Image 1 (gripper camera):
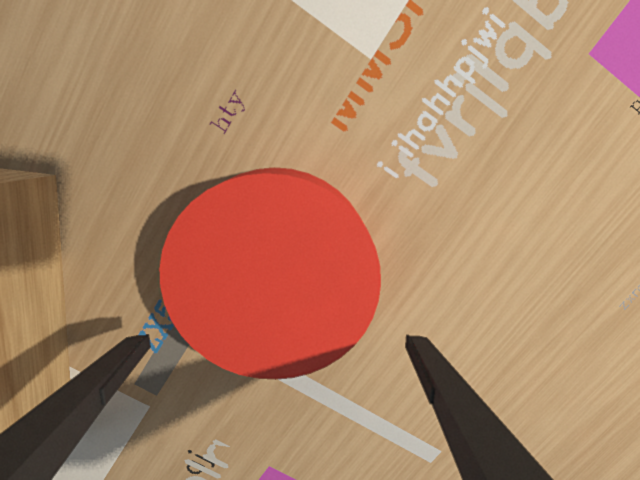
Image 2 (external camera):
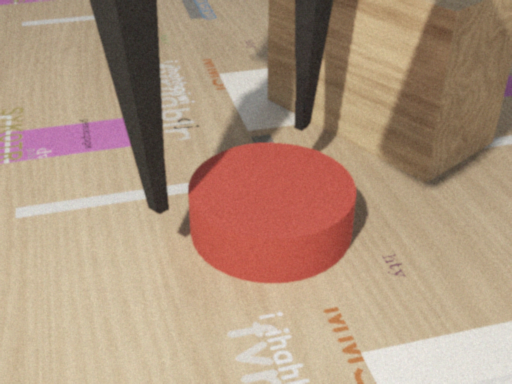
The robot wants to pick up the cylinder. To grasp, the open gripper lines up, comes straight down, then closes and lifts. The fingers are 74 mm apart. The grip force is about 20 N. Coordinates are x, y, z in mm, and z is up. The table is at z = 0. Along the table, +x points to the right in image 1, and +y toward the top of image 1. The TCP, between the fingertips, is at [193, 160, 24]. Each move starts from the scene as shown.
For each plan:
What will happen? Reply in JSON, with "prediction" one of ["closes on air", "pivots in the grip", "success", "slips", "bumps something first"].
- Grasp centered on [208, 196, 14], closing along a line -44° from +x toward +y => {"prediction": "slips"}
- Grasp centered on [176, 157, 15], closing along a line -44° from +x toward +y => {"prediction": "slips"}
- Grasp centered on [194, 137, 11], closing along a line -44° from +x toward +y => {"prediction": "bumps something first"}
